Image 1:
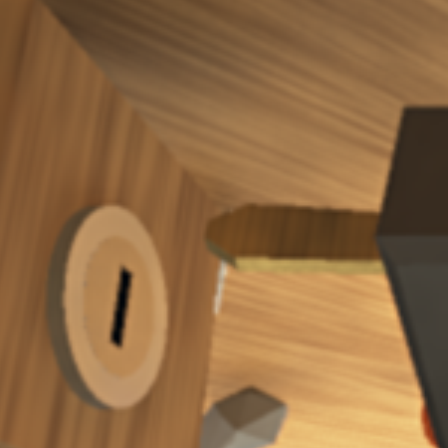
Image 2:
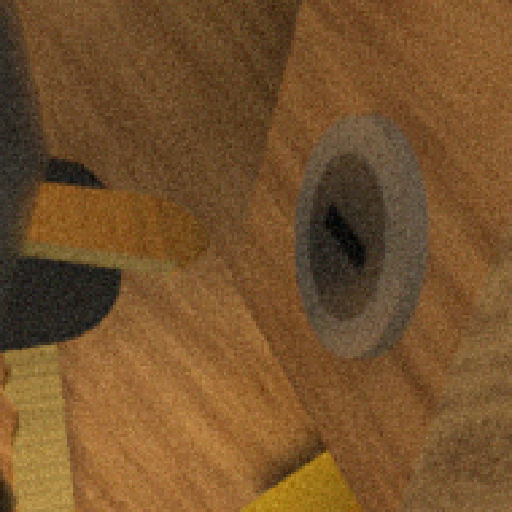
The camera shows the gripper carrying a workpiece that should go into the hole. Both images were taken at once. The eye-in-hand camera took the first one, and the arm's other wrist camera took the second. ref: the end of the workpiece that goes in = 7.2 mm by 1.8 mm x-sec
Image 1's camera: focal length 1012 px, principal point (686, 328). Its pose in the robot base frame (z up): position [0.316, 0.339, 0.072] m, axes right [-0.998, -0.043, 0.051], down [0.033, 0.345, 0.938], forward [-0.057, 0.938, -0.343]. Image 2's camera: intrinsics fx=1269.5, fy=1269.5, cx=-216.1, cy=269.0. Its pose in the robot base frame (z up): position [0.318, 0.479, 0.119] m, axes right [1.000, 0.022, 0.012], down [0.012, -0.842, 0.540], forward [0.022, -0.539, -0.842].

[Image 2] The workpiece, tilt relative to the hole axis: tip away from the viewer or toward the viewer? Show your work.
If it were straight, the workpiece would be seen about 71° from end-on
It's seen about 66° from end-on
Its tail end leans 71 - 66 = 5° toward the viewer, so its tip points away from the viewer
=> Away
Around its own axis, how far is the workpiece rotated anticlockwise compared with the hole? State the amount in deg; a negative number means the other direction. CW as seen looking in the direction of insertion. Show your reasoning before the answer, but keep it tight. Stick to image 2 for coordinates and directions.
Across its tip, its midline runs from (201, 231) to (205, 251)
Matched to the hole, that would run from (199, 234) to (207, 248)
So it's rolled about 19° clockwise
=> -19
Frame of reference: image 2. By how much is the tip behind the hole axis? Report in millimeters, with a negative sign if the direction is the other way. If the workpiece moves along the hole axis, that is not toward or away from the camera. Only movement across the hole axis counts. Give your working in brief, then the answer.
Image 2: tip at (203, 241), hole at (345, 236)
Image 1: tip at (208, 235), hole at (120, 306)
Let g be the gap along the axis, d the offset away from image 2's camera, and s the offset downward in image 2
s ≈ 0.5 mm
In image 2 it looks 10.8 mm out along the axis: 0.91 g + 0.42 d = 10.8
In image 1 it looks -6.3 mm across the axis (down is positive): -0.99 d + 0.15 s = -6.3
Solving: g = 8.9 mm, d = 6.4 mm
=> 6.4
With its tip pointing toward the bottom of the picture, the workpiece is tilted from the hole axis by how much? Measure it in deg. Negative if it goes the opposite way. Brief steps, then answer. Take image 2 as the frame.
Tip at (203, 241)
10 mm back along its center line: (87, 223)
If it were straight, that would be at (83, 239)
The difference has a component of 16.2 px toward the top of the picture
At about 12.15 px/mm, that's 16.2 / 12.15 = 1.3 mm
Its tail end leans asin(1.3 / 10) = 7° that way, so its tip points toward the bottom of the picture
=> 7
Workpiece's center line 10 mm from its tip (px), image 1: (322, 238)
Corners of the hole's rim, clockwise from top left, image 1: (120, 264), (132, 274), (120, 349), (108, 341)
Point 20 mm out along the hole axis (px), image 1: (339, 300)
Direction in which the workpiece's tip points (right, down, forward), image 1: [-0.98, -0.01, -0.20]
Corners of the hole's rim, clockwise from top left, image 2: (330, 199), (369, 250), (360, 275), (323, 224)
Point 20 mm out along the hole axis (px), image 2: (90, 233)
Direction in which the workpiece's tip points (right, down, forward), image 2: [0.98, 0.14, 0.10]
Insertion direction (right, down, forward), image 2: [1.00, 0.01, 0.02]
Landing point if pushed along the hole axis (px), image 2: (309, 242)
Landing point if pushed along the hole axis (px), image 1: (109, 237)
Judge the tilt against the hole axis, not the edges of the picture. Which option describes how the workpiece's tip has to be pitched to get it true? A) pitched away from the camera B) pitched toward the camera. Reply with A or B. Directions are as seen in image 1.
A
